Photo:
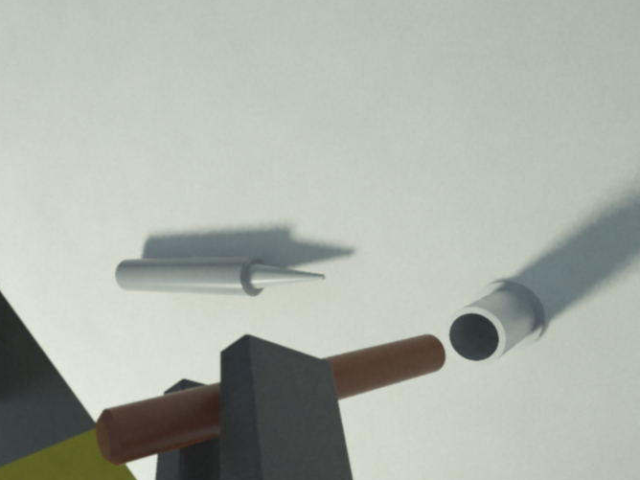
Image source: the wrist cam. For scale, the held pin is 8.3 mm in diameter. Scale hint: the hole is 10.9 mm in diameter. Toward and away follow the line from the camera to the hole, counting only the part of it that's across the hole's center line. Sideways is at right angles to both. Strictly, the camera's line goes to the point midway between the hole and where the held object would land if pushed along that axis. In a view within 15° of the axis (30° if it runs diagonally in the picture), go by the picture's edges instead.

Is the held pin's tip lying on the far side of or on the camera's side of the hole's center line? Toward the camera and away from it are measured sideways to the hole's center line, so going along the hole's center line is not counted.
Far side

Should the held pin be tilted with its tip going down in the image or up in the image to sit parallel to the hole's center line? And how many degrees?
10.7° up

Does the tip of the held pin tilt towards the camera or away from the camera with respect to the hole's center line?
Towards

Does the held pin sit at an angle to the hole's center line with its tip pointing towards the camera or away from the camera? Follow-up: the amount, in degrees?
9.6° towards
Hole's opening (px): (473, 337)
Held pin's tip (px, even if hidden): (432, 352)
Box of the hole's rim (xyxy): [449, 313, 499, 360]
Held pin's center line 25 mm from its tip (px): (346, 374)
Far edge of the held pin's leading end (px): (423, 358)
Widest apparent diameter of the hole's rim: 51 px
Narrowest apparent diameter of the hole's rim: 46 px
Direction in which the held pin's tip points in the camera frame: [0.83, -0.15, 0.55]
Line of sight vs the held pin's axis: 39.7°
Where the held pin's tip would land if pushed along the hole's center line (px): (452, 340)
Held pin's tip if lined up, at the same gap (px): (454, 348)
